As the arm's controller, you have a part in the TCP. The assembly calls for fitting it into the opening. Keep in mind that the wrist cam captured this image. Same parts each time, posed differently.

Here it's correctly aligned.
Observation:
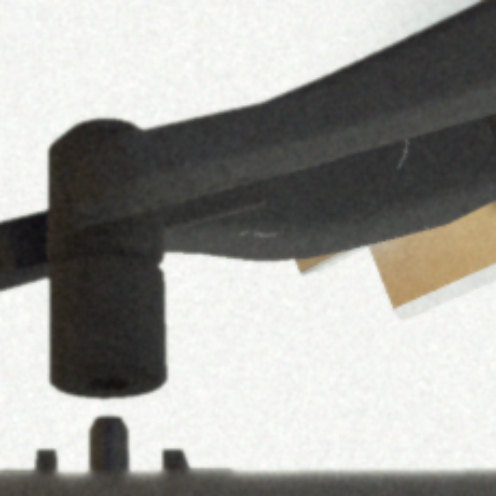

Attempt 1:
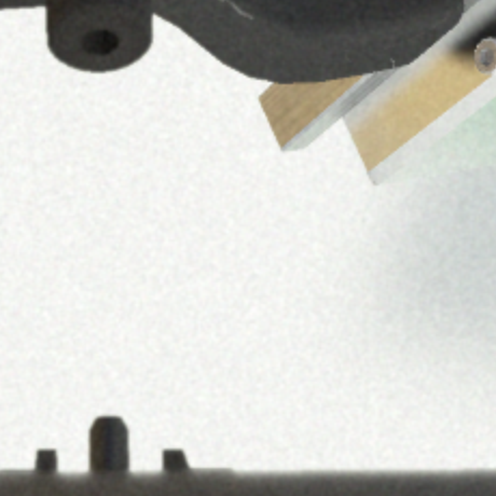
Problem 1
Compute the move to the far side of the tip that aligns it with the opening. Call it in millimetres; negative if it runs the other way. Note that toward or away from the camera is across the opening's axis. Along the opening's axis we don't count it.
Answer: -1
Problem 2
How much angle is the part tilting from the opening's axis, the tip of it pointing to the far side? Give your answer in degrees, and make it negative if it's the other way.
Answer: -8
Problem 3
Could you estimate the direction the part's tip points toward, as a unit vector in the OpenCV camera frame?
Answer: [-0.01, -0.97, 0.25]

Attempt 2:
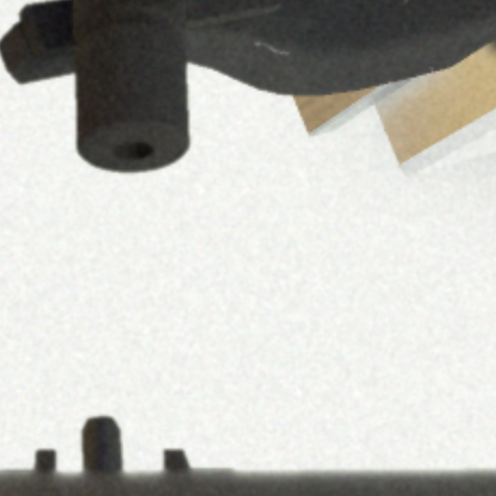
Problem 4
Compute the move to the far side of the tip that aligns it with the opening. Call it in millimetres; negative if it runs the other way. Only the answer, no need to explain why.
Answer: 0
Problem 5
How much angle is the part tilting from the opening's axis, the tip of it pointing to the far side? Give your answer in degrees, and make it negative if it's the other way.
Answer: -2
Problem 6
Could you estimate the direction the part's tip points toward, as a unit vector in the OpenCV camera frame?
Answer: [-0.05, -0.97, 0.22]

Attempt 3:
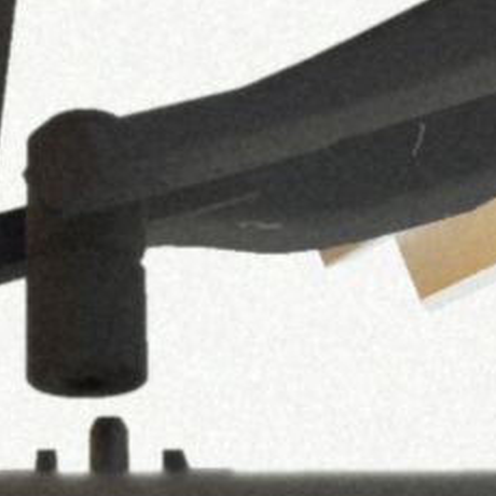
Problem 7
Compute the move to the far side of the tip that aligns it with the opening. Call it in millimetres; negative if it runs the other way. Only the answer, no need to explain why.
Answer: -4
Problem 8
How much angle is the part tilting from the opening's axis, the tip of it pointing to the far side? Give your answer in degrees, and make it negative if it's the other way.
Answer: 0
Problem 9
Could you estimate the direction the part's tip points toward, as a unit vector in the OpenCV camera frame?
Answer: [-0.01, -0.97, 0.25]

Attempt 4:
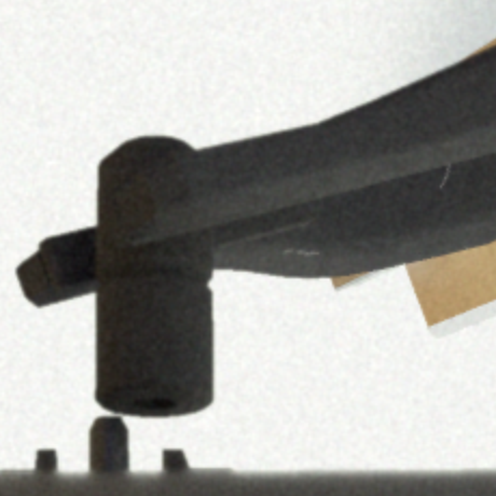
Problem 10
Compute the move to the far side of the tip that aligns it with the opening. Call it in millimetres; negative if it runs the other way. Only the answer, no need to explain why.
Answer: 0
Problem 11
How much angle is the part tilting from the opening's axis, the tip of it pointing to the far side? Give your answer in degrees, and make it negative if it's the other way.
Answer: 0
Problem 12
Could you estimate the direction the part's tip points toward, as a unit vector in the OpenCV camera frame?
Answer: [-0.01, -0.97, 0.25]

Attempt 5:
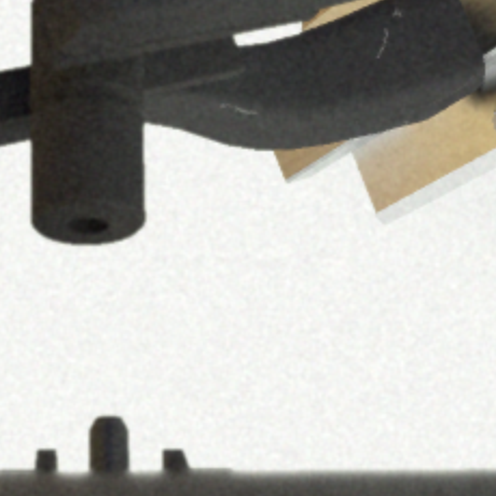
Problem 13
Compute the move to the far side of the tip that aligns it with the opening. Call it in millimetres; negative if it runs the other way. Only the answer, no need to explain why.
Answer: 0
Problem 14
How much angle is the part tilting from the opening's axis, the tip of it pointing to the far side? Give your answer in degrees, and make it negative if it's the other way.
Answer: 0
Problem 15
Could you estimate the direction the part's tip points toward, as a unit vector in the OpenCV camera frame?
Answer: [-0.01, -0.97, 0.25]

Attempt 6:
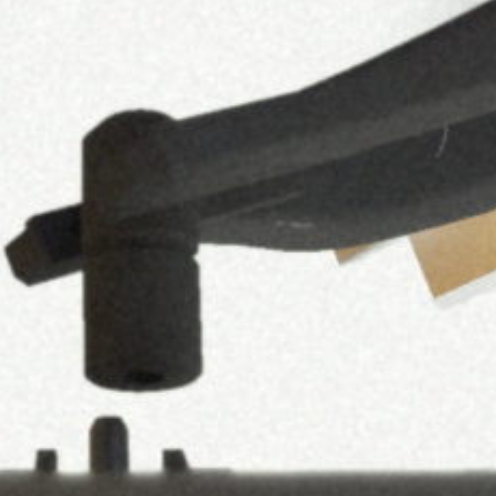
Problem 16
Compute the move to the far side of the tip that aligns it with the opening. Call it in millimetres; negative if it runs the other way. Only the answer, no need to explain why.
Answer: -1
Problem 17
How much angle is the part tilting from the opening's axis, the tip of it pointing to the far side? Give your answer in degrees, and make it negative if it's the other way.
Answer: 0
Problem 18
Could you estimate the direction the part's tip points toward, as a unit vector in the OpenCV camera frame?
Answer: [-0.01, -0.97, 0.25]

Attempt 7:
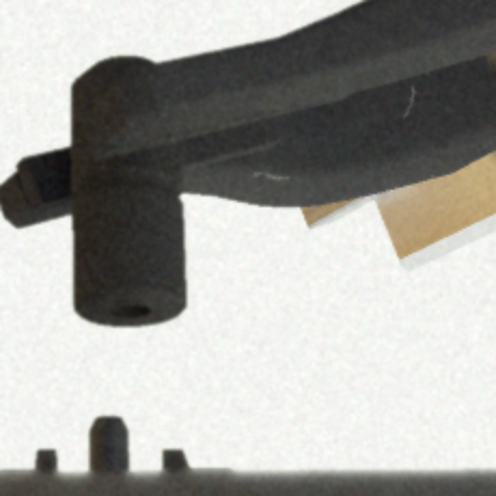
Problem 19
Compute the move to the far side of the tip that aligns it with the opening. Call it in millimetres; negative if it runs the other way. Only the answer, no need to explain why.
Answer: 3
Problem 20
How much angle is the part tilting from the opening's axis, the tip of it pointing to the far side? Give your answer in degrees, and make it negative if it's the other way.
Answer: 0
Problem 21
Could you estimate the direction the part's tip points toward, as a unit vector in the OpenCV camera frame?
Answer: [-0.01, -0.97, 0.25]
